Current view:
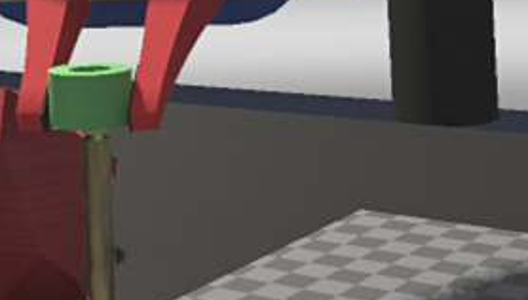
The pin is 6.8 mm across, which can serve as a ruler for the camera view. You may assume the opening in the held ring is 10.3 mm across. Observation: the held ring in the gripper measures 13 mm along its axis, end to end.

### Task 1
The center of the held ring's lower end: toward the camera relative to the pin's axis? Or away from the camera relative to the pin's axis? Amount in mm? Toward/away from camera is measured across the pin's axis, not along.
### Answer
Hard to tell from this view: probably between 2.0 mm toward and 8.0 mm away. A closer look or another angle would help.

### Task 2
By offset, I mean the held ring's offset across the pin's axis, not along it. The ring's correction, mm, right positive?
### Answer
1.0 mm

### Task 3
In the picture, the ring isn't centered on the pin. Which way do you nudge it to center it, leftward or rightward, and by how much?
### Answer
Rightward, 1.0 mm

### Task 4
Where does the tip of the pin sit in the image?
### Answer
(96, 132)

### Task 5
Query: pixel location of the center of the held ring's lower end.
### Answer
(91, 123)

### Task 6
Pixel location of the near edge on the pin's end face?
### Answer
(96, 134)

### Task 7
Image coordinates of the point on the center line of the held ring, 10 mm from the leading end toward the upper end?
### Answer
(90, 80)

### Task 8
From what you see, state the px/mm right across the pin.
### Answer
4.3

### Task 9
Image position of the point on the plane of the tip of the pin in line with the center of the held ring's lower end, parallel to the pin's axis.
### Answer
(92, 132)
